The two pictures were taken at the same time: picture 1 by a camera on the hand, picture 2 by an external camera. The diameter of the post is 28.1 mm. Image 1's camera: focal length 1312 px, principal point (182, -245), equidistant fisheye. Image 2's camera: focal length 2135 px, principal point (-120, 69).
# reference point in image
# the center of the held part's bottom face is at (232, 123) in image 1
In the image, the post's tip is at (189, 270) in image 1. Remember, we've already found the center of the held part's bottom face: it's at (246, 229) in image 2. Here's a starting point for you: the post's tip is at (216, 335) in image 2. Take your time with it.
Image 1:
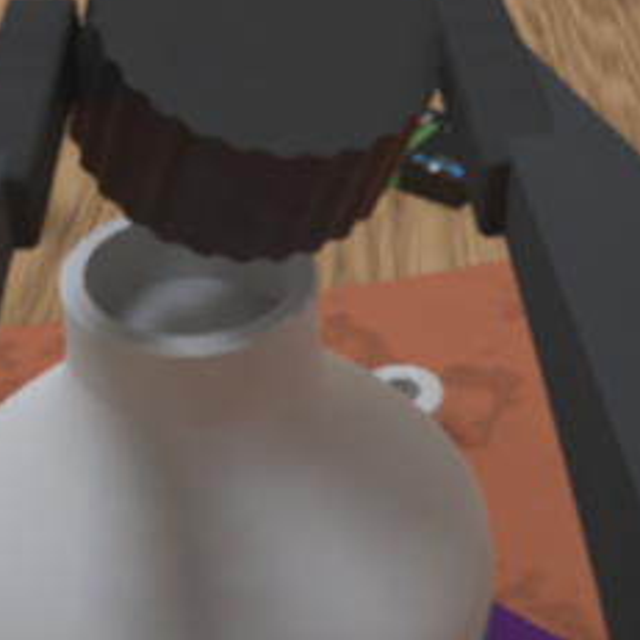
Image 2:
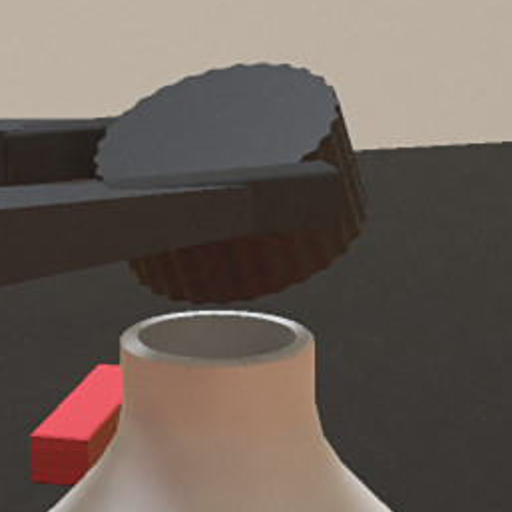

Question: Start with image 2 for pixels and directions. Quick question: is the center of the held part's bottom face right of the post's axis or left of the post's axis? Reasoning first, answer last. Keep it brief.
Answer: Lower end at (246, 229), post at (216, 335)
Gap along the axis ≈ 16.8 mm
Pushed straight on, it lands at (248, 343)
Its miss has a component of 32.2 px right
Scale that way ≈ 6.98 px/mm
Offset = 32.2 / 6.98 = 4.6 mm
So: right
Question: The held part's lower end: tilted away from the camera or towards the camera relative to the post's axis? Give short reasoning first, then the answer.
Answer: If it were straight, the held part would be seen about 77° from end-on
It's seen about 57° from end-on
Its top leans 77 - 57 = 20° towards the camera, so its lower end points away from the camera
So: away
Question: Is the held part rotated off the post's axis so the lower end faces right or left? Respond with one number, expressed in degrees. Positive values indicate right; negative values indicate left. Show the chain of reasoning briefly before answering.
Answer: Lower end at (246, 229)
10 mm back along its center line: (228, 172)
If it were straight, that would be at (245, 160)
The difference has a component of 17.6 px left
At about 7.16 px/mm, that's 17.6 / 7.16 = 2.5 mm
Its top leans asin(2.5 / 10) = 14° that way, so its lower end points right
So: 14
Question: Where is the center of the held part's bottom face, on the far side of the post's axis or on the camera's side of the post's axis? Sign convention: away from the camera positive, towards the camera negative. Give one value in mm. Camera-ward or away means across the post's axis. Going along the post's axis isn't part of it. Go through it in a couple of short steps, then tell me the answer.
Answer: Image 2: lower end at (246, 229), post at (216, 335)
Image 1: lower end at (232, 123), post at (189, 270)
Let g be the gap along the axis, d the offset away from image 2's camera, and s the offset to the right in image 2
s ≈ 4.6 mm
In image 2 it looks 15.0 mm out along the axis: 0.96 g + 0.28 d = 15.0
In image 1 it looks 5.3 mm across the axis (right is positive): -0.92 d + 0.39 s = 5.3
Solving: g = 16.7 mm, d = -3.8 mm
So: -3.8
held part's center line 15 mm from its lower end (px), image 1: (265, 27)
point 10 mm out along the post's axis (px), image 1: (185, 194)
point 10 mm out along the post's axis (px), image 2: (215, 269)
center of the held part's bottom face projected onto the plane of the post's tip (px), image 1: (236, 253)
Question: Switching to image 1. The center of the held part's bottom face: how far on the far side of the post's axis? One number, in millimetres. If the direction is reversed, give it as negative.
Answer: 2.9
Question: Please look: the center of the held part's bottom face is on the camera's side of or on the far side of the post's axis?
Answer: far side
